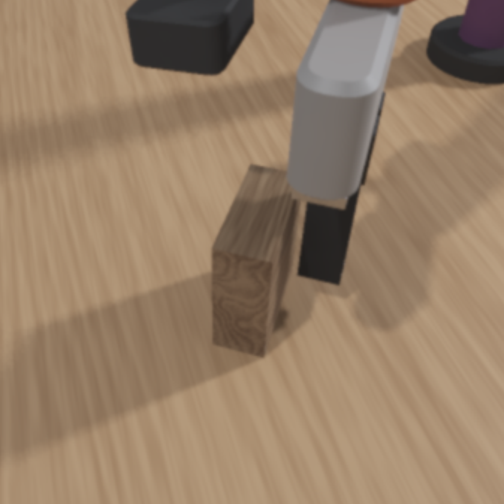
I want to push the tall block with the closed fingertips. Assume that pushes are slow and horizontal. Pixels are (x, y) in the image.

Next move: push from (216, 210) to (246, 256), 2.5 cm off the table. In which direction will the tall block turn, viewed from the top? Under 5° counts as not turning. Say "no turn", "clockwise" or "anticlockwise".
clockwise
